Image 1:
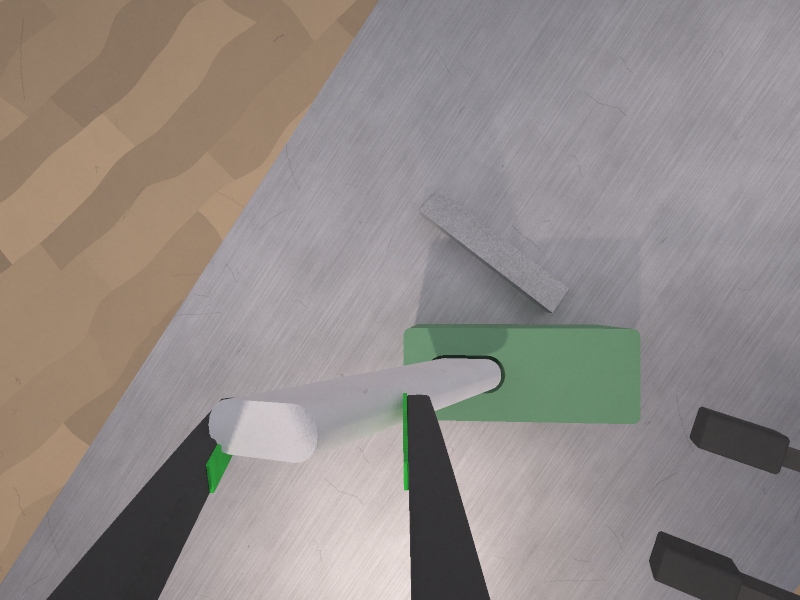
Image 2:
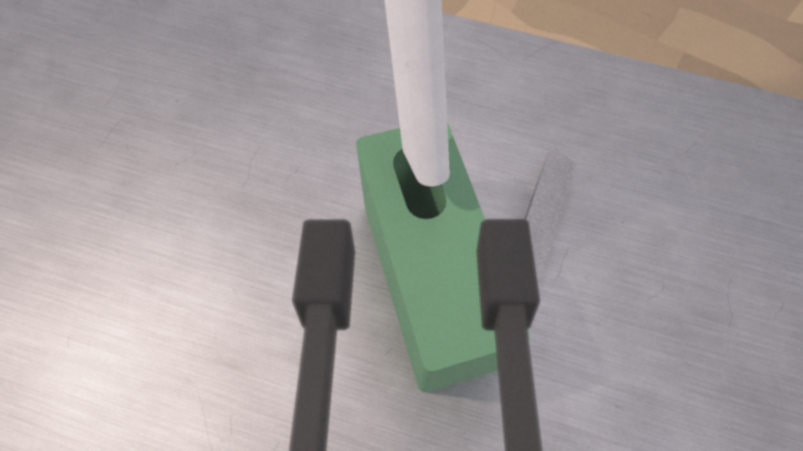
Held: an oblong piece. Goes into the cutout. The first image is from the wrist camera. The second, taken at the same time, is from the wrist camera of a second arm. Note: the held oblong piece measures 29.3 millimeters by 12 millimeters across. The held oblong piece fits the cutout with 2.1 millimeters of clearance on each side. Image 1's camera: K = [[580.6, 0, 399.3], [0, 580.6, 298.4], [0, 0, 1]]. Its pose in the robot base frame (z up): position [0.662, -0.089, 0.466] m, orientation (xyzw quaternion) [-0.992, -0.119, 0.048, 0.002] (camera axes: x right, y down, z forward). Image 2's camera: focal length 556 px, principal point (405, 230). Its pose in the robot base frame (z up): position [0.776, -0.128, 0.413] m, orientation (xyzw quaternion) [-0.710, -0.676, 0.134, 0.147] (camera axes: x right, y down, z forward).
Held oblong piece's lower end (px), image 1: (465, 373)
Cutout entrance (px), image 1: (465, 374)
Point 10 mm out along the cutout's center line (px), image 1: (465, 377)
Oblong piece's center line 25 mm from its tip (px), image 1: (440, 380)
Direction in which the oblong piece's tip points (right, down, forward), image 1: [0.46, 0.02, 0.89]
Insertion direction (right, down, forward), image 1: [0.10, 0.01, 1.00]
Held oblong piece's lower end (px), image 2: (425, 160)
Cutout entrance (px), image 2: (419, 181)
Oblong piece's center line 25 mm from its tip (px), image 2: (420, 103)
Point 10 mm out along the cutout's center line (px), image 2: (420, 169)
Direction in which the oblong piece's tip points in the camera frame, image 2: [0.09, 0.69, 0.72]
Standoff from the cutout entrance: 15.0 mm
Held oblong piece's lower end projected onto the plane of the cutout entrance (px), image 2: (423, 180)
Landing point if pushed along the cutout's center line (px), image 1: (464, 369)
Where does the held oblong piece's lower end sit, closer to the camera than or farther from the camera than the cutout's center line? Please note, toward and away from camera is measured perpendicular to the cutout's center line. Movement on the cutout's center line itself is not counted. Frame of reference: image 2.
Farther
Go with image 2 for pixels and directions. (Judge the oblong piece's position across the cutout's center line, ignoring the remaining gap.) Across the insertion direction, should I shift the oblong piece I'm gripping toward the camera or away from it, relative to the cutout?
I should shift it toward the camera.
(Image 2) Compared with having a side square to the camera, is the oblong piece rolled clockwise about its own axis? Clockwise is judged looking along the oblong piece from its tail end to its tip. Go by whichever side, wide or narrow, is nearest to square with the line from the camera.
No
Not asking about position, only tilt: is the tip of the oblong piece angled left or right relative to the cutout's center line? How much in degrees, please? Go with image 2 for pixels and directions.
7° right
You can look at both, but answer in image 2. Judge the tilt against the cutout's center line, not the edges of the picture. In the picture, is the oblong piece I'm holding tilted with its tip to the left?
No
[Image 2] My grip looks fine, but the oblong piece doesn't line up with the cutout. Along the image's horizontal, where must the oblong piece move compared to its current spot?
To the left of it.
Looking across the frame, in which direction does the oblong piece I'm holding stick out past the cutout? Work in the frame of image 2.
To the right.
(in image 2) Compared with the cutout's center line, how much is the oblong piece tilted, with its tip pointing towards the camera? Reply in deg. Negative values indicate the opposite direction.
20
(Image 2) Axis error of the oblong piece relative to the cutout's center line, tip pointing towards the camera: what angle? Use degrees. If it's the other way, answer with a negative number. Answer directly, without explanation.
20
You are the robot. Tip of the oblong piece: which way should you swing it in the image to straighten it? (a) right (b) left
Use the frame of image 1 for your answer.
b
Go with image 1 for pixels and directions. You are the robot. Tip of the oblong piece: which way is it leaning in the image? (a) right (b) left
a
